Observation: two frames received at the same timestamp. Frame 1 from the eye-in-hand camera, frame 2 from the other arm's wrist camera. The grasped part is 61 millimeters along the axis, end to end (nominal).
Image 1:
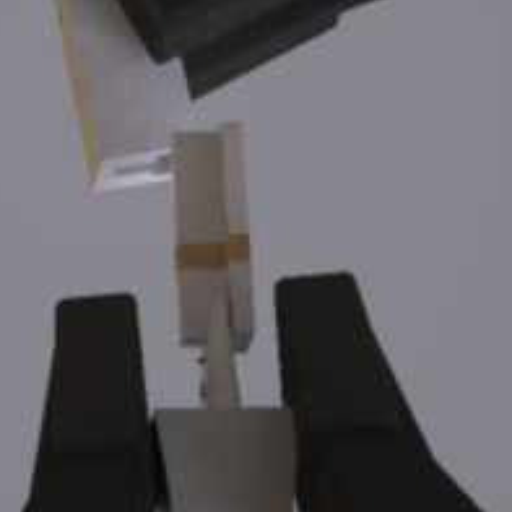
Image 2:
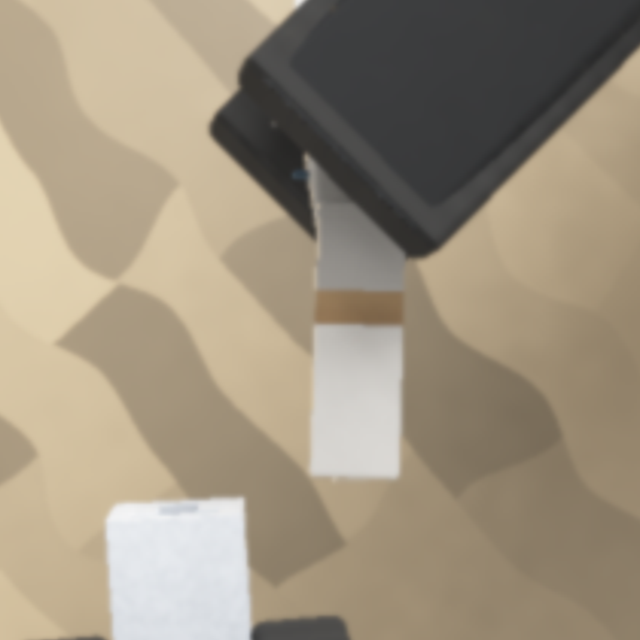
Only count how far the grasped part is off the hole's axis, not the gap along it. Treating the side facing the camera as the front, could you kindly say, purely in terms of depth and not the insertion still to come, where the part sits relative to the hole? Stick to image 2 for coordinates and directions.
In front of it
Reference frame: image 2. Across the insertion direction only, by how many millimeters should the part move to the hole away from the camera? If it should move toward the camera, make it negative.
+4 mm
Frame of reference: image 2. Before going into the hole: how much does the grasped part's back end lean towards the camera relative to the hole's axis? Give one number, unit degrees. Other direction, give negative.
-10
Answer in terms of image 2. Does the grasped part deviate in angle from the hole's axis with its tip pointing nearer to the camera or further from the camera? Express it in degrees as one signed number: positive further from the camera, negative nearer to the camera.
-10
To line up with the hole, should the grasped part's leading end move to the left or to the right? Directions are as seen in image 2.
left
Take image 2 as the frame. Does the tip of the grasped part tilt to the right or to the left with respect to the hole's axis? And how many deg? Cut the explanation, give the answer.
left, 5 deg
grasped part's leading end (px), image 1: [204, 136]
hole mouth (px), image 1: [145, 168]
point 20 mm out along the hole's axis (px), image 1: [187, 361]
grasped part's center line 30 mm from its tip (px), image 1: [222, 454]
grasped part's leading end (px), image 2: [351, 479]
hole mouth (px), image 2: [177, 509]
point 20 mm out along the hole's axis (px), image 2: [161, 246]
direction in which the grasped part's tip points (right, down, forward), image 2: [-0.04, 1.00, -0.08]
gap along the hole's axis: 2 mm
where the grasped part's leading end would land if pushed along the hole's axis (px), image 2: [353, 506]
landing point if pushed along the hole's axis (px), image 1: [199, 116]
